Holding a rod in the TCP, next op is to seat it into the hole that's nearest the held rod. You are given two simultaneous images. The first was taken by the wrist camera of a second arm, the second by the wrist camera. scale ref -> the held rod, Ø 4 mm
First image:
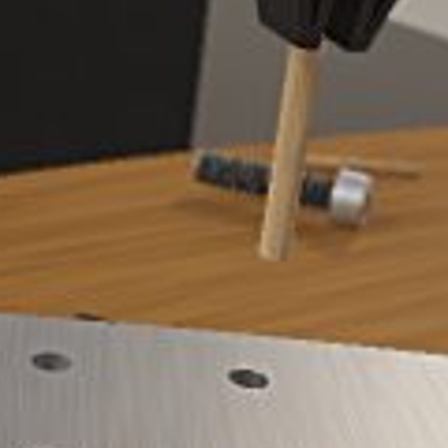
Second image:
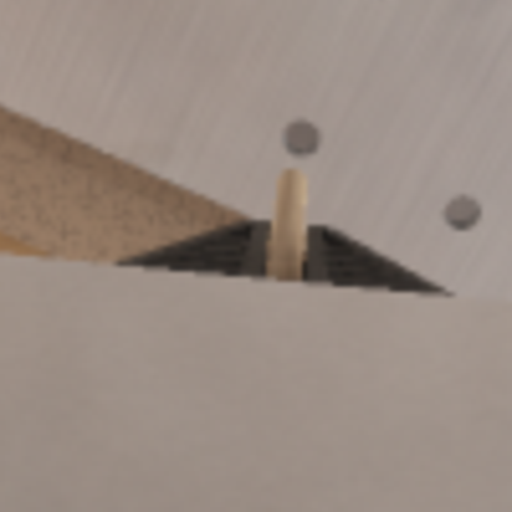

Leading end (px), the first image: [273, 255]
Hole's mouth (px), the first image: [248, 378]
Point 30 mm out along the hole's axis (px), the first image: [282, 172]
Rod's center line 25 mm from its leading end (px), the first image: [302, 73]
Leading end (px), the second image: [292, 182]
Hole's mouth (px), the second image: [301, 138]
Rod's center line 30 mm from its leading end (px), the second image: [284, 274]
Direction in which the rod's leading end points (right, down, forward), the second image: [0.07, -0.36, 0.93]
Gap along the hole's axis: 18.3 mm
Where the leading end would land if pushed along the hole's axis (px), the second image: [296, 139]
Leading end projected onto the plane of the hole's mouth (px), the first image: [253, 377]
